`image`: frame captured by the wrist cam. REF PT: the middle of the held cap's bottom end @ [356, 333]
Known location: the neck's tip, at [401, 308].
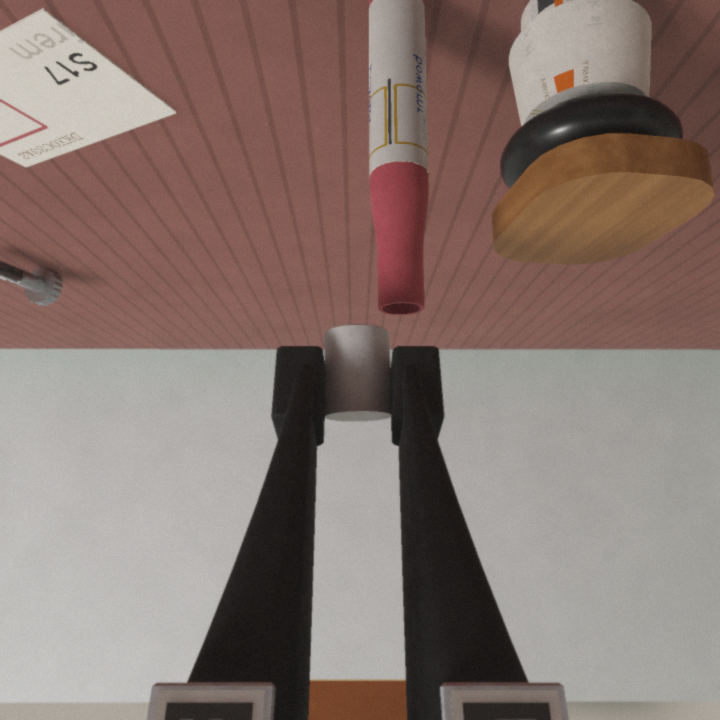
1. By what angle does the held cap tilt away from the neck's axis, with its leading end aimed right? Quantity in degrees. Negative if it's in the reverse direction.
-1

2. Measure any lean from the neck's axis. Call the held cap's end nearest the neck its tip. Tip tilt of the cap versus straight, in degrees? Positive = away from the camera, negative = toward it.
+2°

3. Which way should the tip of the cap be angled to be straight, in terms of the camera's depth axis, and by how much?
Toward the camera, 2°

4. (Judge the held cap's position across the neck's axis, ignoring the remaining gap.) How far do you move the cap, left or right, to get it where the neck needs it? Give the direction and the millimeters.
11 mm right

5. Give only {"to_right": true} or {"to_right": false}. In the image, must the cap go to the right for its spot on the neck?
{"to_right": true}

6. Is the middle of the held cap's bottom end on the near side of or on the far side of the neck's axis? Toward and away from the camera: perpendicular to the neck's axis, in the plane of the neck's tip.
near side
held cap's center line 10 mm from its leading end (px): [357, 375]
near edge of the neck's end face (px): [402, 301]
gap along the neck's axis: 9 mm
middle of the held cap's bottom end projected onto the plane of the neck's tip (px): [356, 296]
